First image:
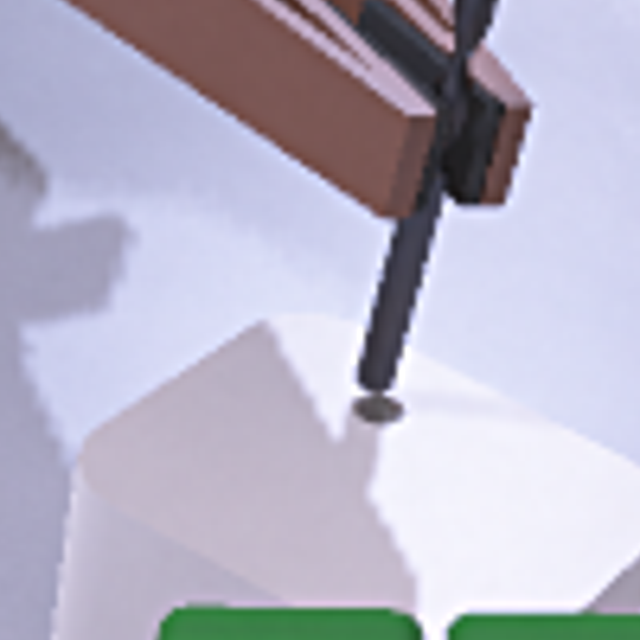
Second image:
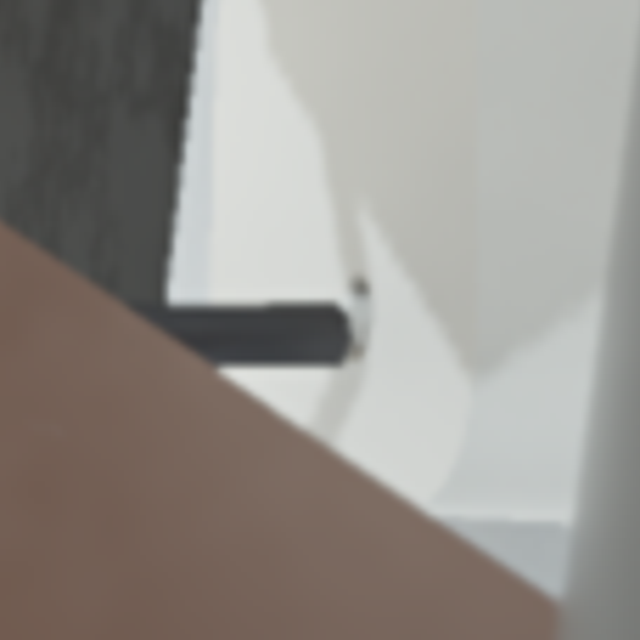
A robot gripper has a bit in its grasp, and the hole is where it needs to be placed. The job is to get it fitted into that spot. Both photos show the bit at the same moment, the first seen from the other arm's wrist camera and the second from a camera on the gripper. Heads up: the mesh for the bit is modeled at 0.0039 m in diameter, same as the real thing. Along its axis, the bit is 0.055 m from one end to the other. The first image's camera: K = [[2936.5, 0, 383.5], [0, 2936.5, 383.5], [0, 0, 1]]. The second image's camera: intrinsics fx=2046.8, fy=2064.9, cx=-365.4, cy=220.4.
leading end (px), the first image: (372, 384)
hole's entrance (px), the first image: (378, 408)
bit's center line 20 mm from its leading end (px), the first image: (421, 205)
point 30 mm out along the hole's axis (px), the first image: (434, 138)
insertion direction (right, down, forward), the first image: [-0.17, 0.82, 0.55]
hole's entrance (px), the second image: (356, 317)
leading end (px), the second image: (343, 334)
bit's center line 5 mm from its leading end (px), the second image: (257, 335)
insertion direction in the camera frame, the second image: [1.00, 0.06, 0.01]
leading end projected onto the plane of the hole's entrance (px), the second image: (366, 336)
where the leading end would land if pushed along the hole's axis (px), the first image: (370, 396)

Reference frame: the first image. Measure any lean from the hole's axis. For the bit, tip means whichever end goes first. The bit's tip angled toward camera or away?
toward

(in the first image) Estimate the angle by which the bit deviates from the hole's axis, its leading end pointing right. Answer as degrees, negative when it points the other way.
-3

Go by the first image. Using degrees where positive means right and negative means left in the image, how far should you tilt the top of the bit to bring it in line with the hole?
-3°

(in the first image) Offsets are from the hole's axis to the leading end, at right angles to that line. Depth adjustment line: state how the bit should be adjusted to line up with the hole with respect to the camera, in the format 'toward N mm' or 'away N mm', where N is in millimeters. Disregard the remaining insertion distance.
toward 1.9 mm

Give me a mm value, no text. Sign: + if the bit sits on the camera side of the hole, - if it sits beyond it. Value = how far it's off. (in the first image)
-1.9
